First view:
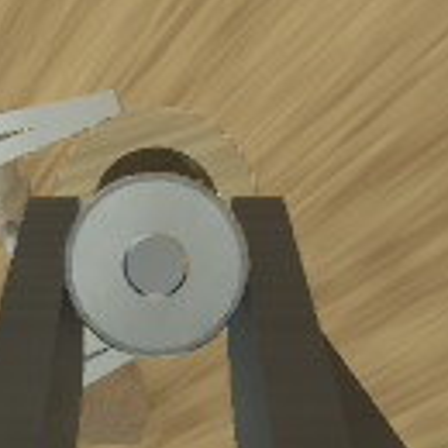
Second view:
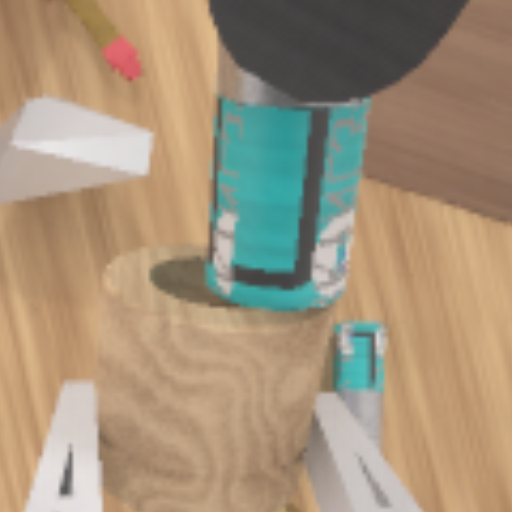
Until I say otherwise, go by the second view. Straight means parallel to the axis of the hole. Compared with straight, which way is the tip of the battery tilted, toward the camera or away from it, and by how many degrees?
Away from the camera, 2.8°
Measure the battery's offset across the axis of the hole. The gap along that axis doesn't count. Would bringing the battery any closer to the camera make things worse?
Yes
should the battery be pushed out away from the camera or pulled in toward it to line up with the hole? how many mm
pushed out away from the camera, 1 mm
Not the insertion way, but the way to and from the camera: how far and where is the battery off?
1 mm too close to the camera
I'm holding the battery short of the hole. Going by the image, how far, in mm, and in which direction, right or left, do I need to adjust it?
6 mm, left
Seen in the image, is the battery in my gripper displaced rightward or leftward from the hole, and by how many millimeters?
Rightward, 6 mm
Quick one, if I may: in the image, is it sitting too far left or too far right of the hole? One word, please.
right
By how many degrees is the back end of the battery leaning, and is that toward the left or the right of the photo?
4.5°, toward the left.
